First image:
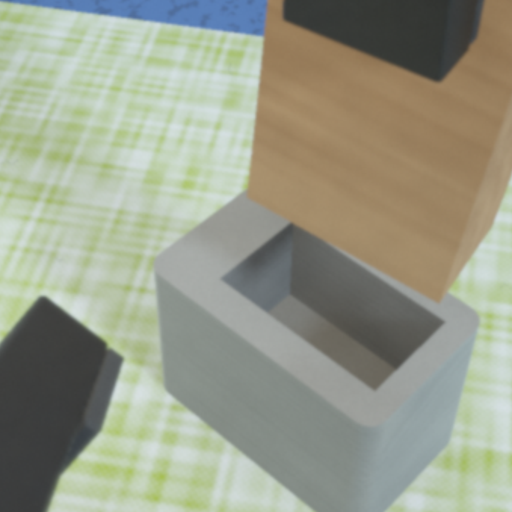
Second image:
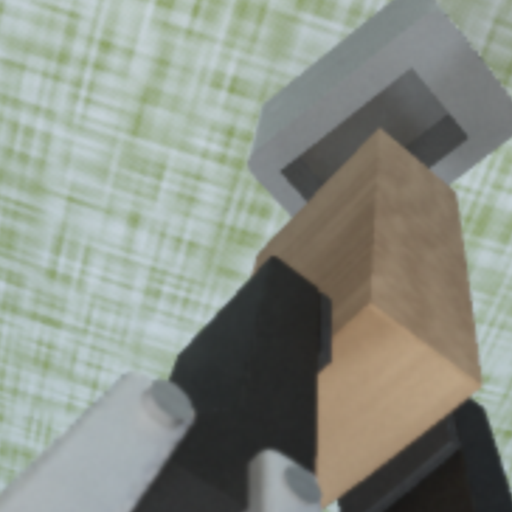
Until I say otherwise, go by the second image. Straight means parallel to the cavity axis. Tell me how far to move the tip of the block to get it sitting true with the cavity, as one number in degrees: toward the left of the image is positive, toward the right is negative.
5°
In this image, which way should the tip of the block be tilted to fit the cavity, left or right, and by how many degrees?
Left, 5 degrees
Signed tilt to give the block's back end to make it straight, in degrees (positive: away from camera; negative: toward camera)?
-3°
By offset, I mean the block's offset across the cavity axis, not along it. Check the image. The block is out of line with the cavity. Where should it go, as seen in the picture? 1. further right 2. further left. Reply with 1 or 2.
1
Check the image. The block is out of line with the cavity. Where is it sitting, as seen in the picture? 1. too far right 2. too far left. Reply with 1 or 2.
2
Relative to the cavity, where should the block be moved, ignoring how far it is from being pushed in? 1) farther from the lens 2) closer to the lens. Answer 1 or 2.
2
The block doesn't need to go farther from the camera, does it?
No, it doesn't.
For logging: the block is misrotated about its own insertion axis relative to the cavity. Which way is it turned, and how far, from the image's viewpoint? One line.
counterclockwise 10 degrees
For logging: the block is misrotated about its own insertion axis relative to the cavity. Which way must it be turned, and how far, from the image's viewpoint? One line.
clockwise 10 degrees
